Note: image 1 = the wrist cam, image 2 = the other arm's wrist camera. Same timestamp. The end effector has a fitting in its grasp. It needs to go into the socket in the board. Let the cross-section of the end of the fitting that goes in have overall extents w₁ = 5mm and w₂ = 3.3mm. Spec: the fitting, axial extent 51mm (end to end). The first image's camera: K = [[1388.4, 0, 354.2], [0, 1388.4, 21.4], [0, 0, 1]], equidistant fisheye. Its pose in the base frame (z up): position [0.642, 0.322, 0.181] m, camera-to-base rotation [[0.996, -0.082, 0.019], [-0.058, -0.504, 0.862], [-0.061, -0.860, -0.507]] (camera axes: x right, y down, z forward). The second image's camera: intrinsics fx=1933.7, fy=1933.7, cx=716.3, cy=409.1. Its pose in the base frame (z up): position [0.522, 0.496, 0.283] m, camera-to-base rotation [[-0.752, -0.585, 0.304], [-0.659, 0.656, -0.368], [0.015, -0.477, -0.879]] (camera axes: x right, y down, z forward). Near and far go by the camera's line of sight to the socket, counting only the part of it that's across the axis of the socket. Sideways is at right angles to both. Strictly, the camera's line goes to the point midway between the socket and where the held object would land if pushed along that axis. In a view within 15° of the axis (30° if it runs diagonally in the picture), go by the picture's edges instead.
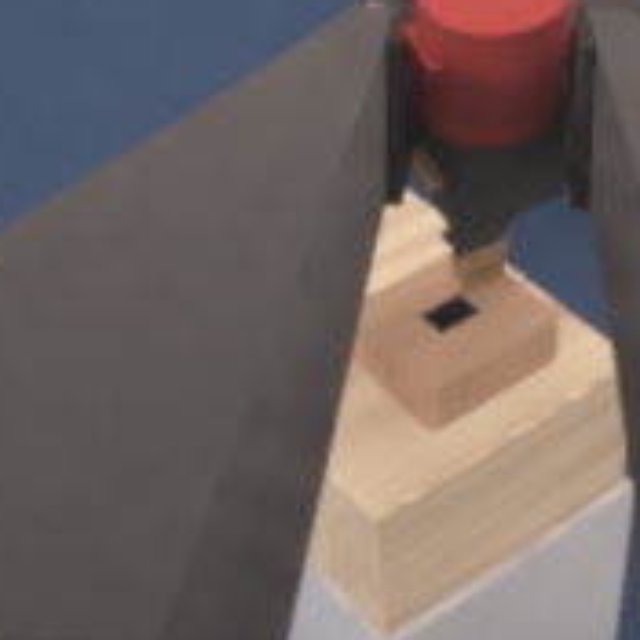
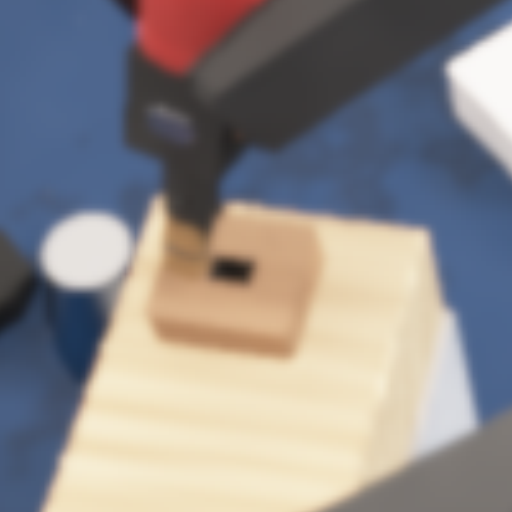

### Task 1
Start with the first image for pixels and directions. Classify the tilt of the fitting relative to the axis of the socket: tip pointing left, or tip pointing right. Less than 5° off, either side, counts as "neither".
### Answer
neither

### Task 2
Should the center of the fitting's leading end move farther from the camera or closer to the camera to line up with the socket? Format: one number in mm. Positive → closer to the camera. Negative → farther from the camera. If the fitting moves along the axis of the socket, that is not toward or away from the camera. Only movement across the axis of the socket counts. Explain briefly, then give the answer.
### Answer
The first image: tip at (477, 274), socket at (450, 313)
The second image: tip at (184, 267), socket at (231, 270)
Let g be the gap along the axis, d the offset away from the first image's camera, and s the offset to the right in the first image
s ≈ 3.1 mm
In the first image it looks 4.3 mm out along the axis: 0.74 g + 0.68 d - 0.01 s = 4.3
In the second image it looks -5.3 mm across the axis (right is positive): -0.95 d - 0.32 s = -5.3
Solving: g = 1.7 mm, d = 4.5 mm
So: 4.5

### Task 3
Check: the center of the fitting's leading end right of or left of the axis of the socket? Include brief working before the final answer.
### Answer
Tip at (477, 274), socket at (450, 313)
Gap along the axis ≈ 1.6 mm
Pushed straight in, it lands at (477, 285)
Its miss has a component of 27.5 px right
Scale that way ≈ 8.94 px/mm
Offset = 27.5 / 8.94 = 3.1 mm
So: Right

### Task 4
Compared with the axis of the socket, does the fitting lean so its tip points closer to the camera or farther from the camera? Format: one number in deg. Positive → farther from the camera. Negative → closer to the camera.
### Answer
20
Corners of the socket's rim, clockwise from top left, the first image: (421, 315), (458, 295), (479, 311), (441, 332)
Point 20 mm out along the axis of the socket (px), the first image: (446, 169)
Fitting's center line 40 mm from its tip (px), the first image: (492, 56)
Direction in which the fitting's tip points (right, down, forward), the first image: [0.04, 0.63, 0.77]
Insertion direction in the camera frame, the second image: [-0.02, 0.48, 0.88]
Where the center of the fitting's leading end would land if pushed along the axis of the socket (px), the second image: (187, 275)

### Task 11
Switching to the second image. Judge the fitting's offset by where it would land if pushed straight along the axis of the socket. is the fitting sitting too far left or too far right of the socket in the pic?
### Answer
too far left
